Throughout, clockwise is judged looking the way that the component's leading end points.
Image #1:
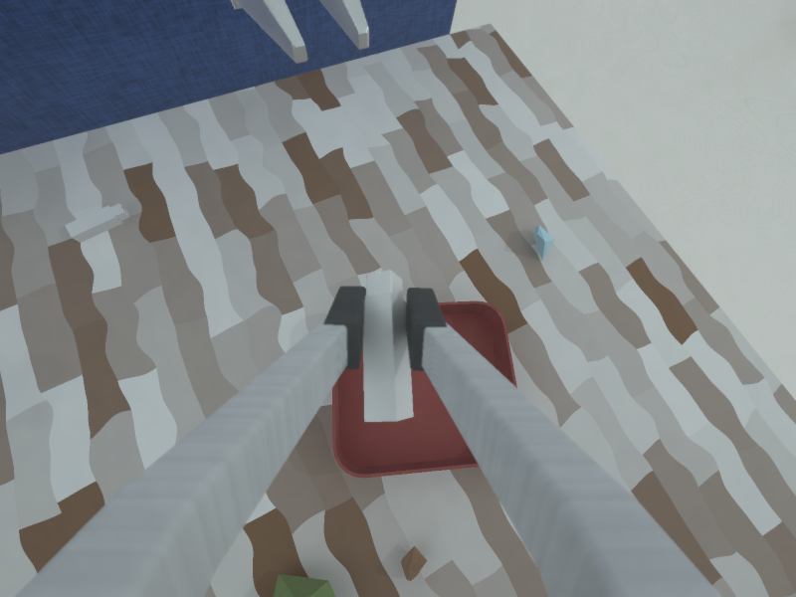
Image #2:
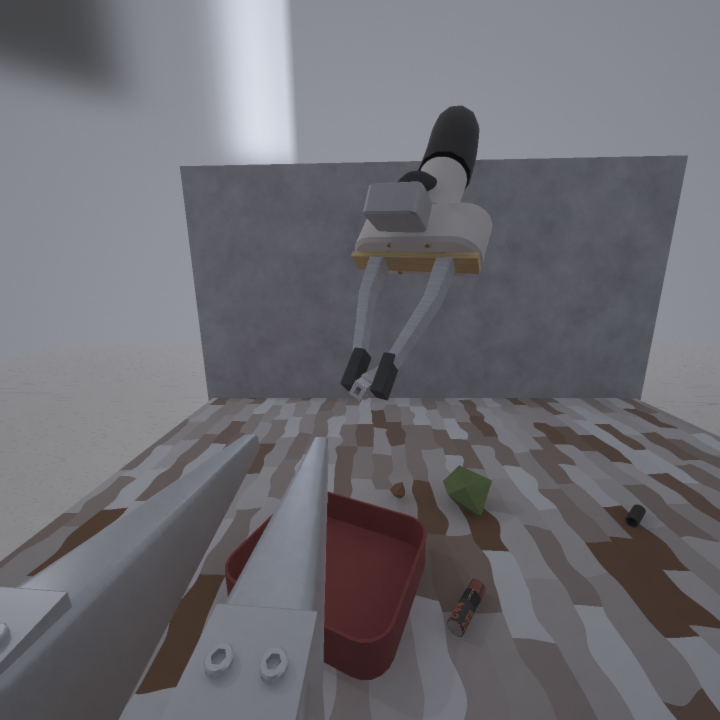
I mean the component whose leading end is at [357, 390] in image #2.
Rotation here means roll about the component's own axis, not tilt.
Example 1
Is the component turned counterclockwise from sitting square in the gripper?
yes
